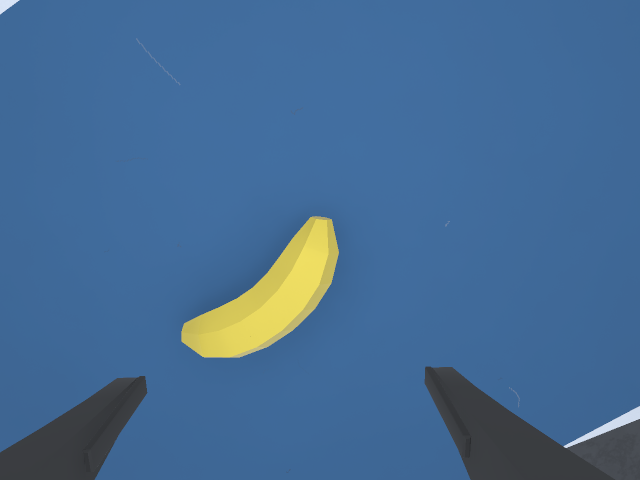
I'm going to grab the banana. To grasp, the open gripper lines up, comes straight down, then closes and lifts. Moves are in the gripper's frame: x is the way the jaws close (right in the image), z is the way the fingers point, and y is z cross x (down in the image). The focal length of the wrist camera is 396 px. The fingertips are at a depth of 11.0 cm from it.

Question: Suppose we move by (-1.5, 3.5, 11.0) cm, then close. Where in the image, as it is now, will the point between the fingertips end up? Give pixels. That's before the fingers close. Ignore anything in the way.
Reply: (273, 328)

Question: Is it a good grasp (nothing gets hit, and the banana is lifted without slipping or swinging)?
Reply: No.

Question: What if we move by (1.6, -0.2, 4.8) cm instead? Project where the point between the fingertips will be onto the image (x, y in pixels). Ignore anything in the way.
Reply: (333, 305)

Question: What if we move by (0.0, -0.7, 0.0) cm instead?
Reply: (284, 355)

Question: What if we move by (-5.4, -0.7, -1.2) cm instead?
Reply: (56, 388)
